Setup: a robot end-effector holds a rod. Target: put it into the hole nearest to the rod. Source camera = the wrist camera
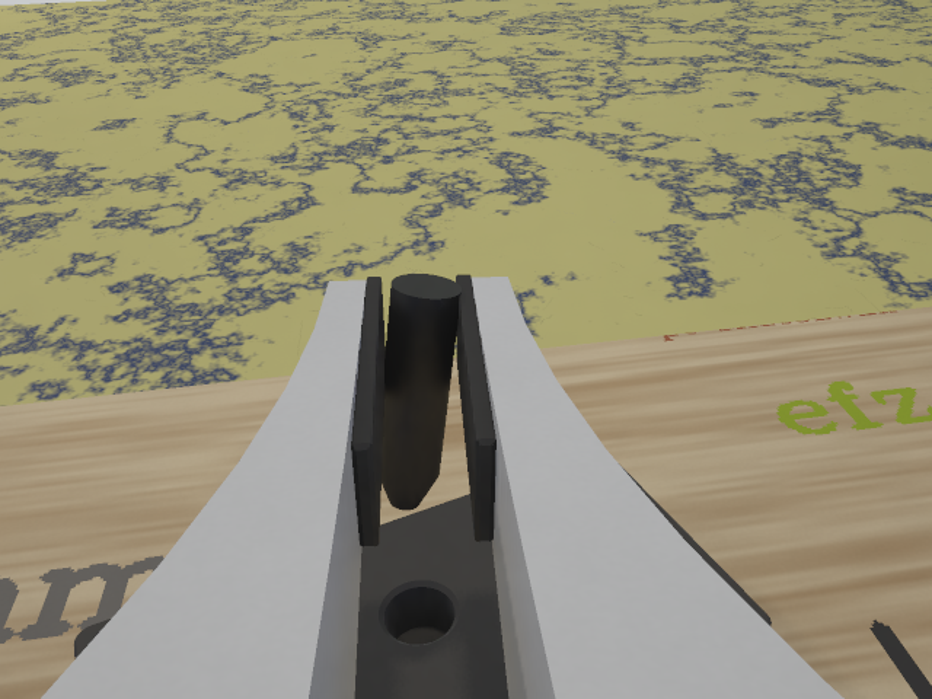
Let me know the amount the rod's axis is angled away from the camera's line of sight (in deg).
55°
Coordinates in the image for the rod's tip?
(404, 501)
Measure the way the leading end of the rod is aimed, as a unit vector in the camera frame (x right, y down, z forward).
[-0.12, 0.90, 0.41]
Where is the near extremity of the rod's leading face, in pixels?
(405, 510)
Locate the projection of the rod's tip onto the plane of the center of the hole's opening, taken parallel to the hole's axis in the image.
(418, 631)
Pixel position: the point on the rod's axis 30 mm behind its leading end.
(423, 313)
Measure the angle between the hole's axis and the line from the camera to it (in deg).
40°
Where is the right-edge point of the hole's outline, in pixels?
(454, 606)
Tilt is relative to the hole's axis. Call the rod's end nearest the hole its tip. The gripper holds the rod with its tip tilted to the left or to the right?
The tip is tilted to the left.
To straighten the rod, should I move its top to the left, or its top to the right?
Top to the left
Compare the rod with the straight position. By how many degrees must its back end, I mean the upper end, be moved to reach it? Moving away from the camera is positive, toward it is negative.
-6°
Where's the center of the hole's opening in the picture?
(419, 611)
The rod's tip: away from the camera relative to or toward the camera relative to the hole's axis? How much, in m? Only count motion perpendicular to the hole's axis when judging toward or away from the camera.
toward, 0.0042 m
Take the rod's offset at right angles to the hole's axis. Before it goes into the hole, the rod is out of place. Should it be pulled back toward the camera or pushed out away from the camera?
Pushed out
